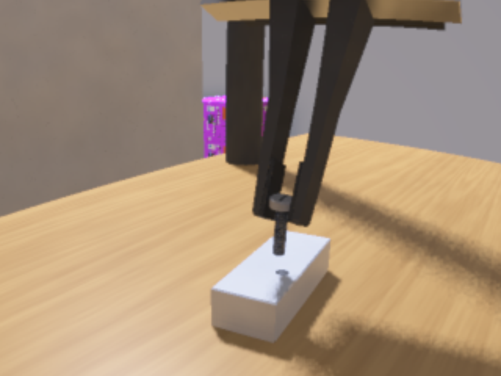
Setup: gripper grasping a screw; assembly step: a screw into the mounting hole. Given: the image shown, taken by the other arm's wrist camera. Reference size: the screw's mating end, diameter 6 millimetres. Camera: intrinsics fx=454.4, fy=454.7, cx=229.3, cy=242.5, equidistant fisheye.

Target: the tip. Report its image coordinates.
(278, 253)
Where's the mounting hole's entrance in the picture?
(282, 272)
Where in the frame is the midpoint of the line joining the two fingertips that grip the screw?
(280, 221)
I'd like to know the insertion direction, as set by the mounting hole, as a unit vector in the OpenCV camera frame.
[0.01, 0.92, 0.38]
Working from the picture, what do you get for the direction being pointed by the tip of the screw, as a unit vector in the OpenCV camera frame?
[-0.02, 0.88, 0.47]
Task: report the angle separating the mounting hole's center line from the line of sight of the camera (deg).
64
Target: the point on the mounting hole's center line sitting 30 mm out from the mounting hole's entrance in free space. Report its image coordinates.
(284, 210)
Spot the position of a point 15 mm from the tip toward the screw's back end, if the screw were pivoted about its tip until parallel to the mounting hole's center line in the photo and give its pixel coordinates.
(279, 222)
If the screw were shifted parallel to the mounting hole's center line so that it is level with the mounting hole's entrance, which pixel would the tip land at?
(277, 271)
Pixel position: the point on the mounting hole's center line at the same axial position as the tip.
(283, 254)
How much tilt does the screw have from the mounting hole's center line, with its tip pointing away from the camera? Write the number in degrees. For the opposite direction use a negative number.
5
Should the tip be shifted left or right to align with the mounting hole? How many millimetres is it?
2.1 mm right
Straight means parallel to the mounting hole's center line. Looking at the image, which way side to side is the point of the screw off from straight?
Left
